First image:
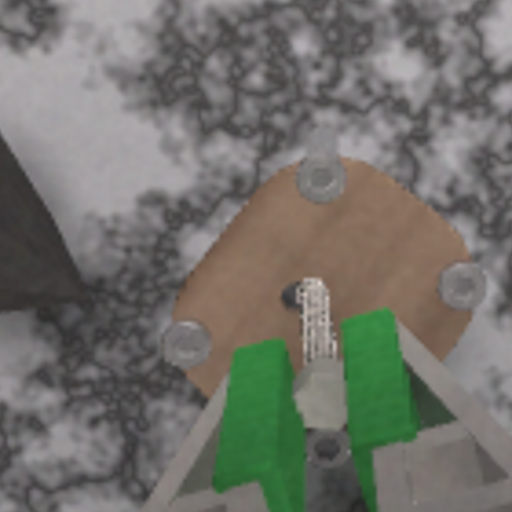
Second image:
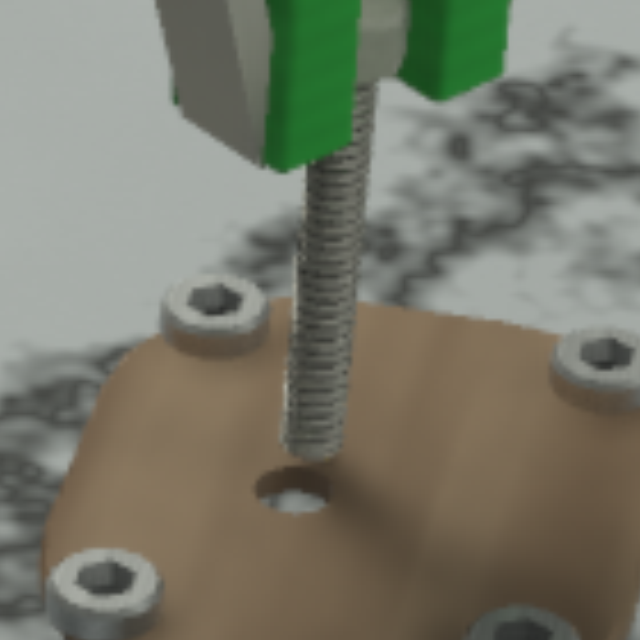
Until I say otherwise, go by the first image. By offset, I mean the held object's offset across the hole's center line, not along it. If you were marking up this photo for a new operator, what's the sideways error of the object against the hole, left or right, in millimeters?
Right, 1.9 mm

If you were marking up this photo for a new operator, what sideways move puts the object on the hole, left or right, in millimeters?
Left, 1.9 mm

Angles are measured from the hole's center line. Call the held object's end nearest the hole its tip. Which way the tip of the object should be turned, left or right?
It should be turned to the right.

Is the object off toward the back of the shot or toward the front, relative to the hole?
Toward the front

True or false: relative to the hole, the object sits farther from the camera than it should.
False
